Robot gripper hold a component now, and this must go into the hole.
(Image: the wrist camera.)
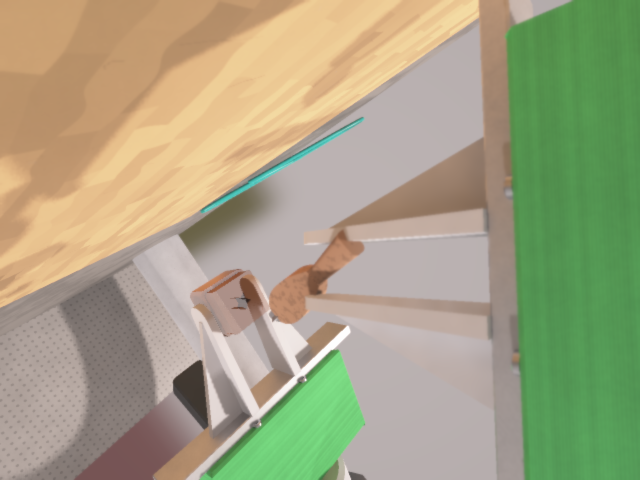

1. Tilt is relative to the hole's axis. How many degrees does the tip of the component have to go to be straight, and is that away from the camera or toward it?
15°, toward the camera

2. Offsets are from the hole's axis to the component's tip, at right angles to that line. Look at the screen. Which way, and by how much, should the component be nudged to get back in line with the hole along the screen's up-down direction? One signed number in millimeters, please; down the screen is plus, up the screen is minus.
-7 mm

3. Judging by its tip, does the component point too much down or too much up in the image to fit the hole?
down

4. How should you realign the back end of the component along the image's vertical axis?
Tilt it down

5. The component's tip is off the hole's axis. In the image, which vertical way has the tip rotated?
Down

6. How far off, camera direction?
2 mm too far from the camera.

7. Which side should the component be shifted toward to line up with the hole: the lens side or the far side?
the lens side

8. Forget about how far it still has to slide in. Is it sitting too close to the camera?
No
